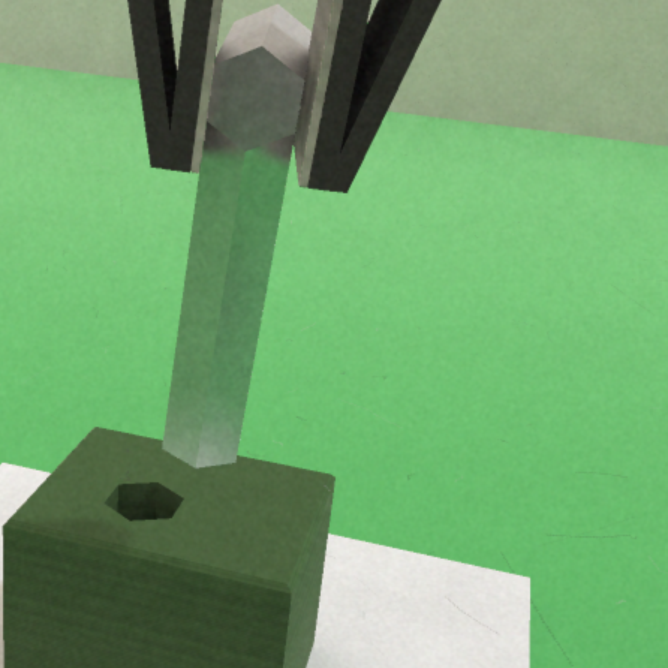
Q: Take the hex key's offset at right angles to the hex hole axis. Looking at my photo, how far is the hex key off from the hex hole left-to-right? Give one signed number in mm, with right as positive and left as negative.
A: +6.3 mm
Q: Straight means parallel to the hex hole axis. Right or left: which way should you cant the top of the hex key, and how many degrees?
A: Left, 3.7 degrees
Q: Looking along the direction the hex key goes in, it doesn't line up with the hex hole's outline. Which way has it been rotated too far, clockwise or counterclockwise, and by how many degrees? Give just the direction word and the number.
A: counterclockwise 9.6
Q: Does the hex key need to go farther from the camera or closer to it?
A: Farther from the camera, by 8.6 mm.
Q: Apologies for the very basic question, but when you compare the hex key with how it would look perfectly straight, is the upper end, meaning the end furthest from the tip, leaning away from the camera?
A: No
